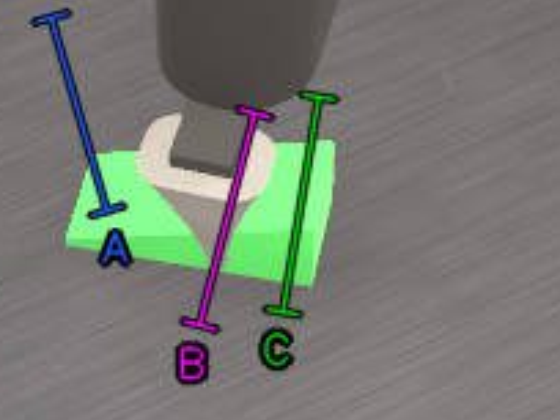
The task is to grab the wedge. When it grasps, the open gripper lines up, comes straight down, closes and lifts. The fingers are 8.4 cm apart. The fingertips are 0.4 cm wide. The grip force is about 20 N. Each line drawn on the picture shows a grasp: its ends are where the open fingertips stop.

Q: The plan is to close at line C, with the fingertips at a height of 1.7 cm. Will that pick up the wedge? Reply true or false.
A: true
